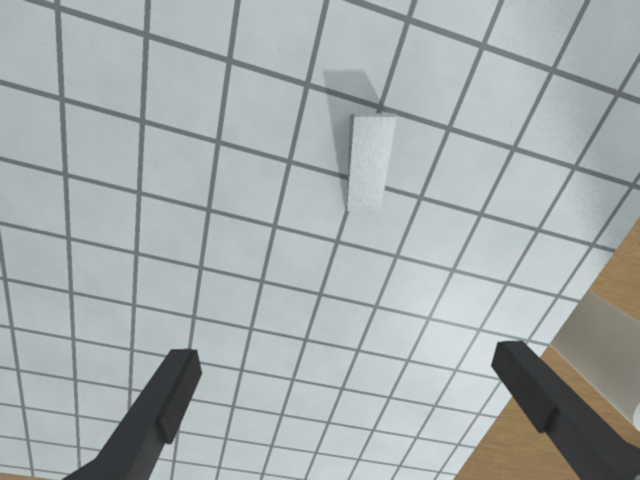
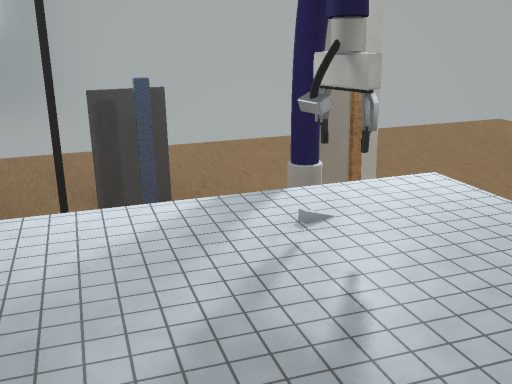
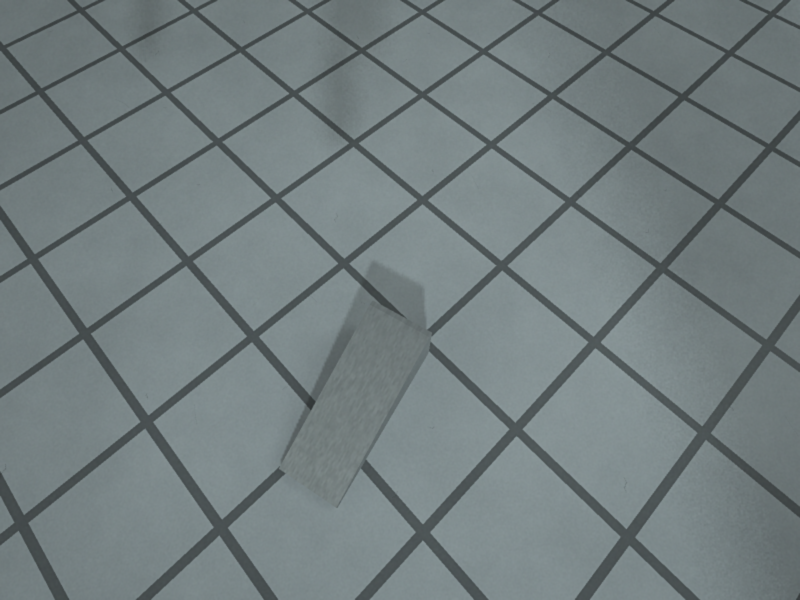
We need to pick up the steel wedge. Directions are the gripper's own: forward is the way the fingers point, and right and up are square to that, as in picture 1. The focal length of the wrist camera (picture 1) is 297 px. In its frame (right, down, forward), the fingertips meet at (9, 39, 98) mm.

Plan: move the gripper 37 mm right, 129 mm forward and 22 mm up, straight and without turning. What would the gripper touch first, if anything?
Nothing

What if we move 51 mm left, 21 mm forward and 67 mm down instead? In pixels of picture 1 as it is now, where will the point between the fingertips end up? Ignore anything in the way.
(234, 436)

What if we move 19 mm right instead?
(406, 355)

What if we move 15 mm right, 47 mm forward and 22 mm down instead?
(365, 321)

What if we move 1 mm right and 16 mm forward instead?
(344, 325)
